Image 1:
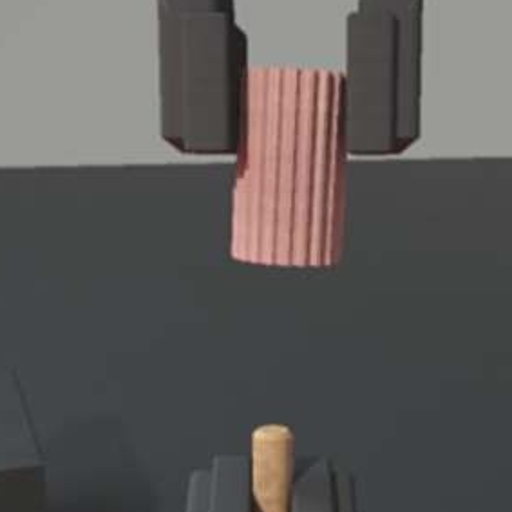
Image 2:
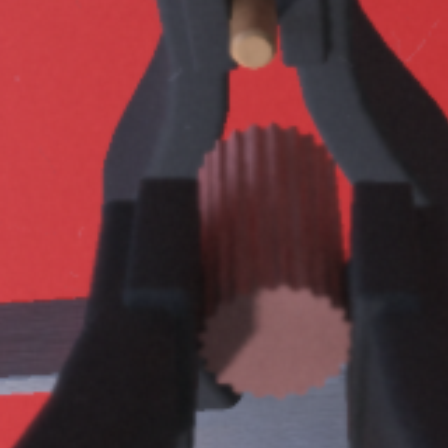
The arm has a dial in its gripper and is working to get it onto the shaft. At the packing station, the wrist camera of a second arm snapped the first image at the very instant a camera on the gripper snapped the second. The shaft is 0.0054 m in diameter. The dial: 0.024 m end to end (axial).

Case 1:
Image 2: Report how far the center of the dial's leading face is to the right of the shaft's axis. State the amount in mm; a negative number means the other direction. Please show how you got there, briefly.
Leading end at [267, 177], shaft at [254, 51]
Gap along the axis ≈ 23.8 mm
Pushed straight on, it lands at [267, 51]
Its miss has a component of 13.1 px to the right
Scale that way ≈ 8.61 px/mm
Offset = 13.1 / 8.61 = 1.5 mm
=> 1.5
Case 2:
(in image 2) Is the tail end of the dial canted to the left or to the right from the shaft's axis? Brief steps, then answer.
Leading end at [267, 177]
20 mm back along its center line: [274, 313]
If it were straight, that would be at [268, 309]
The difference has a component of 6.6 px to the right
At about 10.72 px/mm, that's 6.6 / 10.72 = 0.6 mm
Its tail end leans asin(0.6 / 20) = 2° that way, so its leading end points to the left
=> right
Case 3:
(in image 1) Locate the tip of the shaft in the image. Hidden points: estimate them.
[273, 429]
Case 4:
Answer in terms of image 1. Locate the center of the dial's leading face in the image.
[286, 257]
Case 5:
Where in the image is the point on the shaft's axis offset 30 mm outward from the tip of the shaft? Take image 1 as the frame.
[276, 210]
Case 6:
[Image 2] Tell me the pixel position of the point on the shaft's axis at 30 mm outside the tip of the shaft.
[252, 215]
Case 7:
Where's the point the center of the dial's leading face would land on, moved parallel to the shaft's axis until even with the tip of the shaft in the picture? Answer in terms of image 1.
[284, 430]
